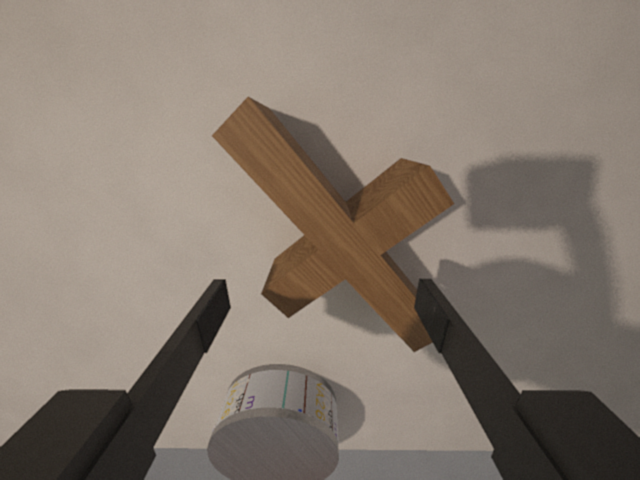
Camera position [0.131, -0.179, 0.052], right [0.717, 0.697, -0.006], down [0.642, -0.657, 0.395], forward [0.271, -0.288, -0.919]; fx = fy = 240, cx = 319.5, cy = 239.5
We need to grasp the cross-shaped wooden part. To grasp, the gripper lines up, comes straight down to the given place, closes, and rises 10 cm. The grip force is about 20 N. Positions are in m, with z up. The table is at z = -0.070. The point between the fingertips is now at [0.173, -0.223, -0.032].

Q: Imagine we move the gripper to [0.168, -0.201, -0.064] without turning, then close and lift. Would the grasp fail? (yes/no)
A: no

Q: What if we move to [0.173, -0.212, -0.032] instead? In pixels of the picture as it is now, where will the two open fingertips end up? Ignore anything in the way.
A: [244, 277] and [438, 277]

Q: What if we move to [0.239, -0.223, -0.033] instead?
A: [336, 369] and [496, 369]

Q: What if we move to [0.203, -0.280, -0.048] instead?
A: [222, 365] and [357, 365]

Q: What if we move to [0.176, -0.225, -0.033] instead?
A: [231, 298] and [414, 298]

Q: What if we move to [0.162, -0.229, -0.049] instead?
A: [213, 266] and [377, 265]

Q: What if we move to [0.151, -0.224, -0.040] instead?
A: [189, 253] and [375, 252]
